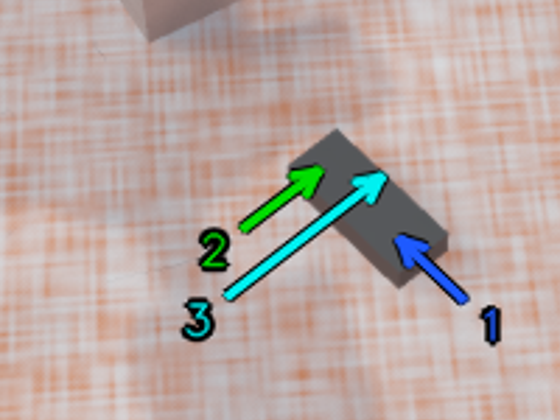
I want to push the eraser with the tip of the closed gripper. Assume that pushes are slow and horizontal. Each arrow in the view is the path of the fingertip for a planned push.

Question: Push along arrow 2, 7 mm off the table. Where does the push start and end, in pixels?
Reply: From (244, 227) to (317, 171)

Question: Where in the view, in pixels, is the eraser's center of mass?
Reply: (367, 207)

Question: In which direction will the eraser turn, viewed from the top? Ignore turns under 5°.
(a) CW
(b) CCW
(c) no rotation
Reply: a
